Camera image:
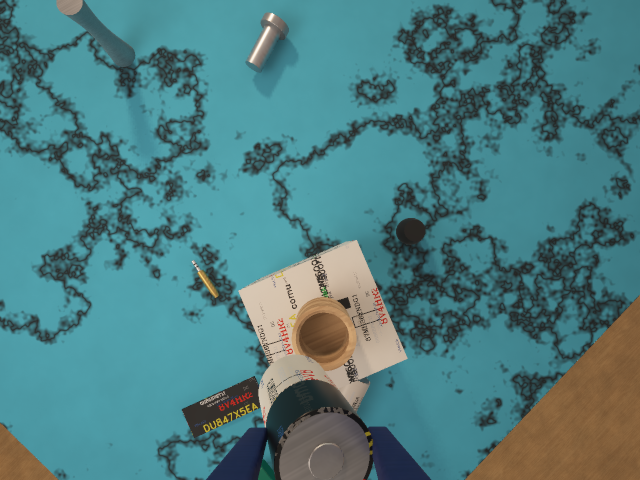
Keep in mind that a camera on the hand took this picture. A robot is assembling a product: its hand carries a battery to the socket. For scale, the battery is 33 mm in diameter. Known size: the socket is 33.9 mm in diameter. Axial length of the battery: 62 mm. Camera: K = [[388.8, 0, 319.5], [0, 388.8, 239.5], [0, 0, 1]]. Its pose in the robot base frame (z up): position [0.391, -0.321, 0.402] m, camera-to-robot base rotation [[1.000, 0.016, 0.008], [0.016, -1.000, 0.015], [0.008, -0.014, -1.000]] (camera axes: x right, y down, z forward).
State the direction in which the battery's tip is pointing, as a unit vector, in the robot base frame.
[-0.22, 0.00, -0.97]

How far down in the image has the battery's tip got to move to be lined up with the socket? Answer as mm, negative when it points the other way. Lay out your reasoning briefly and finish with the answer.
Tip at (293, 389), socket at (324, 338)
Gap along the axis ≈ 76.4 mm
Pushed straight in, it lands at (300, 347)
Its miss has a component of 8.4 px down in the image
Scale that way ≈ 1.5 px/mm
Offset = 8.4 / 1.5 = 5.6 mm
Final answer: -5.6

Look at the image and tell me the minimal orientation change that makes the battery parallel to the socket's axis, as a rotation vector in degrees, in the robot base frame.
[0, -13, 0]

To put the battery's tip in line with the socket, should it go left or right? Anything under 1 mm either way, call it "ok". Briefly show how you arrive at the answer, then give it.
Tip at (293, 389), socket at (324, 338)
Gap along the axis ≈ 76.4 mm
Pushed straight in, it lands at (300, 347)
Its miss has a component of 23.5 px left
Scale that way ≈ 1.5 px/mm
Offset = 23.5 / 1.5 = 15.7 mm
Final answer: Right

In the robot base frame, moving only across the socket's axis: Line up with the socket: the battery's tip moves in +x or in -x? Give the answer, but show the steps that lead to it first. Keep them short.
Move right ≈ 15.7 mm, along [1.00, 0.02, 0.00]
Move down in the image ≈ -5.6 mm, along [0.02, -1.00, 0.00]
x: 15.7 × 1.0 + -5.6 × 0.02 = 15.6 mm
Final answer: +x

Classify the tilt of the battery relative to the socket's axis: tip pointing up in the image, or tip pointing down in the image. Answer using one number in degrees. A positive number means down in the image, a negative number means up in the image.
0

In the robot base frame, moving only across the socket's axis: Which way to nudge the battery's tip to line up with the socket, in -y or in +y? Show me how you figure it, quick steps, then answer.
Move right ≈ 15.7 mm, along [1.00, 0.02, 0.00]
Move down in the image ≈ -5.6 mm, along [0.02, -1.00, 0.00]
y: 15.7 × 0.02 + -5.6 × -1.0 = 5.9 mm
Final answer: +y

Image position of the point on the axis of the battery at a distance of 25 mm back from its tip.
(304, 411)

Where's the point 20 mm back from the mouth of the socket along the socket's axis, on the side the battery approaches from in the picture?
(324, 346)
